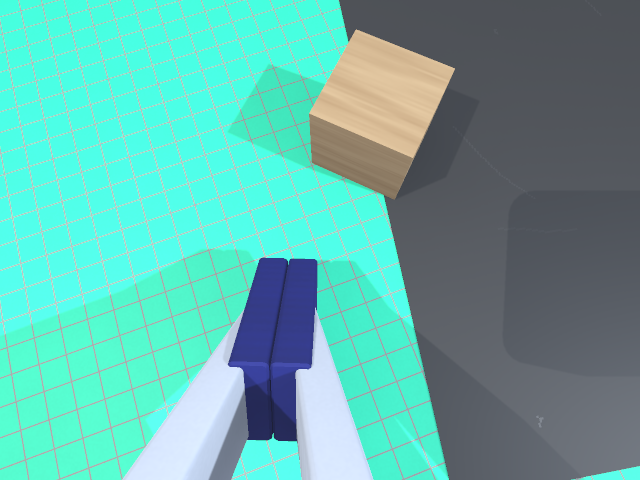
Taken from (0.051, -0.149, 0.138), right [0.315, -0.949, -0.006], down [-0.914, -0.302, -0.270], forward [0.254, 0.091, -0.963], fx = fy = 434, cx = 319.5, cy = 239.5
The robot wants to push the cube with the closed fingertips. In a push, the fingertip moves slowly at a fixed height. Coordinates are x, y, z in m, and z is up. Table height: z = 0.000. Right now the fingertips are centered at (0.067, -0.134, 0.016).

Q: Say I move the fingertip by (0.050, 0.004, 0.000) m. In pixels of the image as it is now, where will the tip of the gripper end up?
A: (329, 134)

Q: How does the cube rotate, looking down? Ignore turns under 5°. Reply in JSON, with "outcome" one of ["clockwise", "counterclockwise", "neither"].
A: {"outcome": "clockwise"}

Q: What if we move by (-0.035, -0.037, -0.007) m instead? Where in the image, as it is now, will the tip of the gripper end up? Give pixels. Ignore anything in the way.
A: (377, 460)

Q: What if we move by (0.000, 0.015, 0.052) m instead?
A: (179, 213)
